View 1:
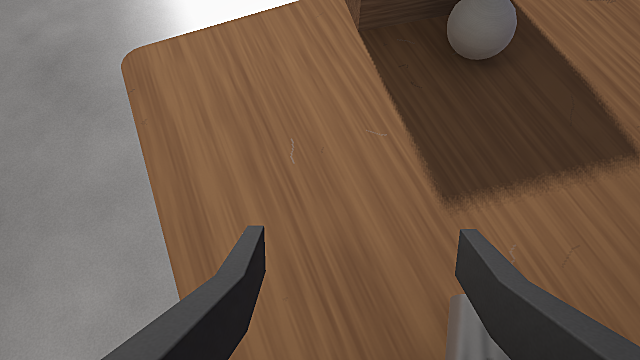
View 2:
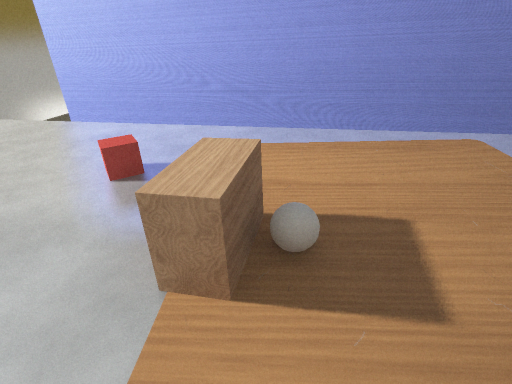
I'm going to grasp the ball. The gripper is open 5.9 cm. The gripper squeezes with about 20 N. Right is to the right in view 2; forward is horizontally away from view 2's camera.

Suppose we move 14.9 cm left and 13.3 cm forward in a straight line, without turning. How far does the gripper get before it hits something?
About 14.6 cm
